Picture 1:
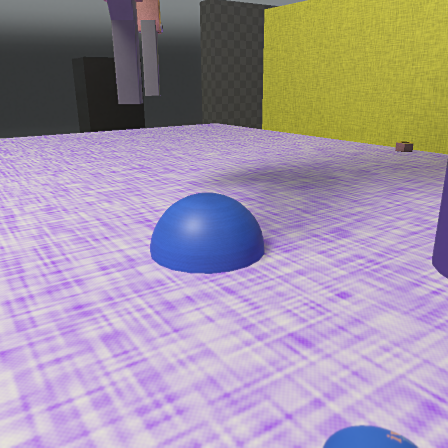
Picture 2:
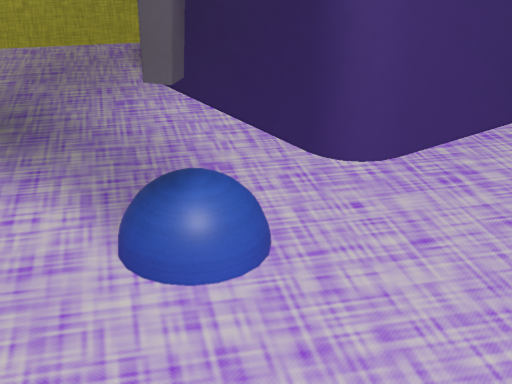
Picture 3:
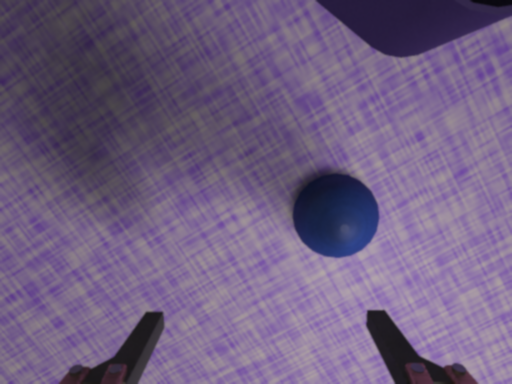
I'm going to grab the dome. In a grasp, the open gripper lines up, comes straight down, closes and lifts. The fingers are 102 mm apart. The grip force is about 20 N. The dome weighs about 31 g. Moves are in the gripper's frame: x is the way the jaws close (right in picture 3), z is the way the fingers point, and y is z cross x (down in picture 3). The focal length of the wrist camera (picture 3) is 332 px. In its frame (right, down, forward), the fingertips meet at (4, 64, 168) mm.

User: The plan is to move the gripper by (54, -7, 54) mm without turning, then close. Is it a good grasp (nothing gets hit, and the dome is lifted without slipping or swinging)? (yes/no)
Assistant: no
